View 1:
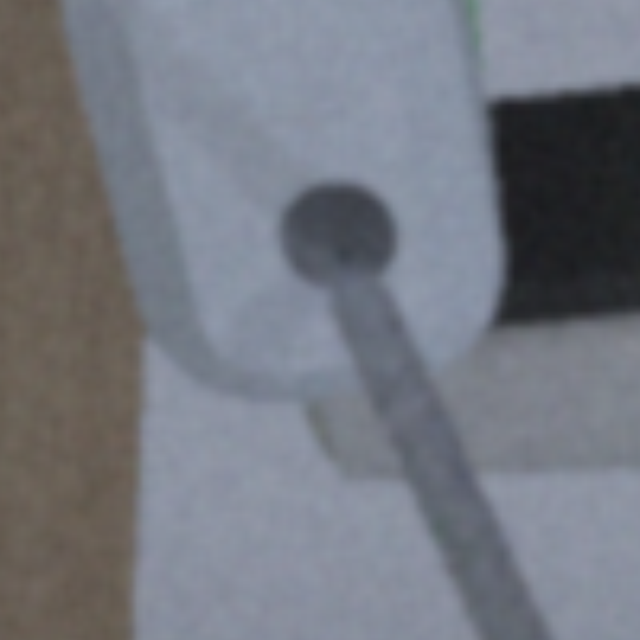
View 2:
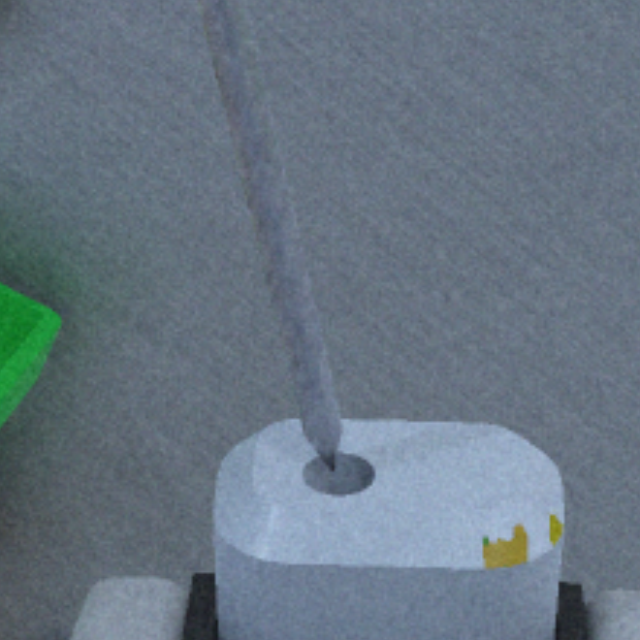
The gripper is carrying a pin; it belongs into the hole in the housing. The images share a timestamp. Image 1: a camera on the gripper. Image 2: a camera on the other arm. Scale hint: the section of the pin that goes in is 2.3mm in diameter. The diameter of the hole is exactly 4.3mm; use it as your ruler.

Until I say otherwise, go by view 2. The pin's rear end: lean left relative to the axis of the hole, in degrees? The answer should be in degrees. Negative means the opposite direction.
9

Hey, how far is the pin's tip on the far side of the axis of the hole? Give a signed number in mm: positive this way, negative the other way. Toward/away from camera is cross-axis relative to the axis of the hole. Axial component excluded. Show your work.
View 2: tip at (332, 469), hole at (338, 474)
View 1: tip at (336, 249), hole at (338, 236)
Let g be the gap along the axis, d the offset away from view 2's camera, and s the offset to the right in view 2
s ≈ -0.4 mm
In view 2 it looks 0.3 mm out along the axis: 0.81 g + 0.58 d = 0.3
In view 1 it looks -0.1 mm across the axis (right is positive): -0.98 d - 0.2 s = -0.1
Solving: g = 0.2 mm, d = 0.2 mm
So: 0.2

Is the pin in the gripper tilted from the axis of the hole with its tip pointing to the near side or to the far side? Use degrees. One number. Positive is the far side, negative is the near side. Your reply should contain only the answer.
11

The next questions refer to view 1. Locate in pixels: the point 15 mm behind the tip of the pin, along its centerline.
(441, 477)

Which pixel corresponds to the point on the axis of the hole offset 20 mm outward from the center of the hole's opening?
(350, 493)

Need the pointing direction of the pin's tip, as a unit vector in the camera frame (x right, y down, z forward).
[-0.34, -0.67, 0.66]

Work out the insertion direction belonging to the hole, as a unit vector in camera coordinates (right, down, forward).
[-0.13, -0.60, 0.79]

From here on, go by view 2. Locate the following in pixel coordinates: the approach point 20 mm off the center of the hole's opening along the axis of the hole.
(340, 167)

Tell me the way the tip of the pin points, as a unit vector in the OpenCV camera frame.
[0.14, 0.60, 0.79]

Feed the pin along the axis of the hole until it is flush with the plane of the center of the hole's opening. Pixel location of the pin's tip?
(332, 472)

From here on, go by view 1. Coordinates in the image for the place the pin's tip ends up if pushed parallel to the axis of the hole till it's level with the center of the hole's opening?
(336, 246)

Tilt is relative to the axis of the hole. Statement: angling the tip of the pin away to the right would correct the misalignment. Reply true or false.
true

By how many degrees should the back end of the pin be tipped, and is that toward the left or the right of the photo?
13°, toward the left.
